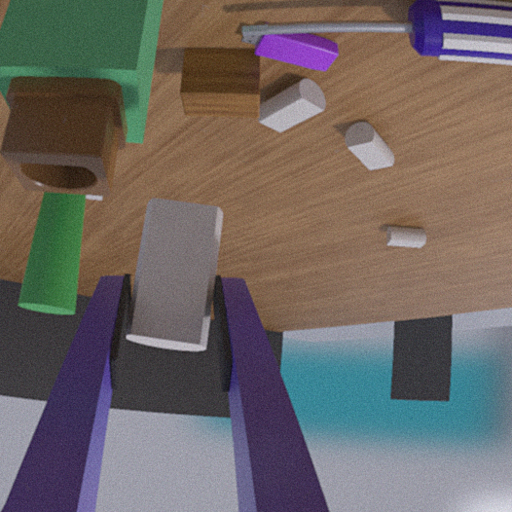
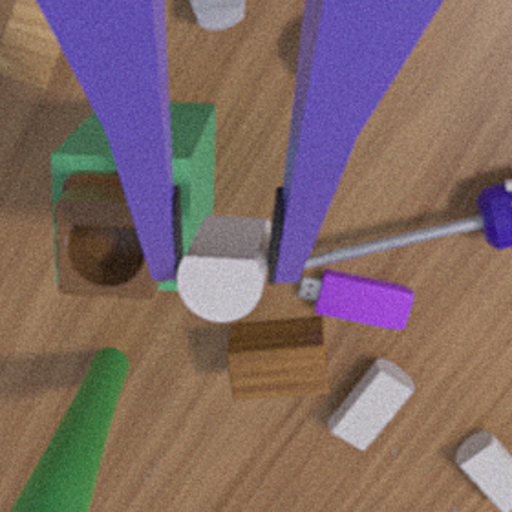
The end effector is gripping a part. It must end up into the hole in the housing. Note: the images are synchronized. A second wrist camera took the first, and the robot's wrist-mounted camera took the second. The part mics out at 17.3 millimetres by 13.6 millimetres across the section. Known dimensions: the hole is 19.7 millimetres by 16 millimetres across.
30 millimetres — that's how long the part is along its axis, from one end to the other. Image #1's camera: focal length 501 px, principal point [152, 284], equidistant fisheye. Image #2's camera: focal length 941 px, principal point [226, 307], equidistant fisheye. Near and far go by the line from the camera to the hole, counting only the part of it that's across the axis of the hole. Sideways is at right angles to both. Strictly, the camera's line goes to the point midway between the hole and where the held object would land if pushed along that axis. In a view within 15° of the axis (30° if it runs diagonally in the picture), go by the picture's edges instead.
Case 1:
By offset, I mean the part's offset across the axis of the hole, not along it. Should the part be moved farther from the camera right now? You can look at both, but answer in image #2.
Yes
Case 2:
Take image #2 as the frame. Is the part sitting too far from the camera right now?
No
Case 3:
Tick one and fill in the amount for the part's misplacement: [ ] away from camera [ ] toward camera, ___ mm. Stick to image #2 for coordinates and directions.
Toward camera, 20 mm
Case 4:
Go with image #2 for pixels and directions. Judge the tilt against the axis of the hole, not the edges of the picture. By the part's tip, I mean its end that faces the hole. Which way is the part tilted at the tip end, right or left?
Right
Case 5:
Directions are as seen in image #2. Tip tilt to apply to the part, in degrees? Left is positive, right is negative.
+3°
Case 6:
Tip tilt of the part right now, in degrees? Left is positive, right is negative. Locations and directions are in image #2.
-3°
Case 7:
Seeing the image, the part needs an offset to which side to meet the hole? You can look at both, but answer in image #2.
The left
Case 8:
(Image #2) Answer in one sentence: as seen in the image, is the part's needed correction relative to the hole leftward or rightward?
Its needed correction is leftward.
